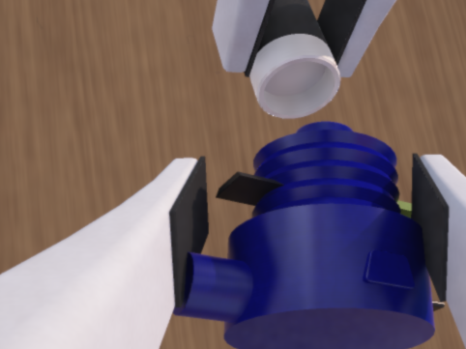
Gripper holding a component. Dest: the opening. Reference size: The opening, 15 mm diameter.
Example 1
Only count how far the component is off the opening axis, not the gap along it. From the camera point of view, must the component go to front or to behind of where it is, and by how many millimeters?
To behind, 5.3 mm
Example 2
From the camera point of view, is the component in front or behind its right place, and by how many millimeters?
In front, 5.3 mm
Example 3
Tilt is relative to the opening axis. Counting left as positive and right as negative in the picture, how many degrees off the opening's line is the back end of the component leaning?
17°
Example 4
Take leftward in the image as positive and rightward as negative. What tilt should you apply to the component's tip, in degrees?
17°
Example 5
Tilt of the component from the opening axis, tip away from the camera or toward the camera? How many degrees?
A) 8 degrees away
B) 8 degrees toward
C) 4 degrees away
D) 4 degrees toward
B
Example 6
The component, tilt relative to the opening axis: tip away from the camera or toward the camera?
toward
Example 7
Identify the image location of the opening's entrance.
x=299, y=89
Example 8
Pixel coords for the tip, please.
x=324, y=136
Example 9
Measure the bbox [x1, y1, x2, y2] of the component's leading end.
[294, 121, 354, 150]
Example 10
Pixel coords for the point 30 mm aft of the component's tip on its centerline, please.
x=328, y=297
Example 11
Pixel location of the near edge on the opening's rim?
x=290, y=65
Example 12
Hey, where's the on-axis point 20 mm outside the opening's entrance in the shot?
x=328, y=162
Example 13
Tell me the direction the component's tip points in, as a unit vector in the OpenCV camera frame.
[-0.03, -0.88, 0.48]
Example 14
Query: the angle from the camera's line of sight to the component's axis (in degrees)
61 degrees
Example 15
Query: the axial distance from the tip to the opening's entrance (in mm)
18.1 mm
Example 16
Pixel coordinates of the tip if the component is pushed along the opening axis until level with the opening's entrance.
x=298, y=70
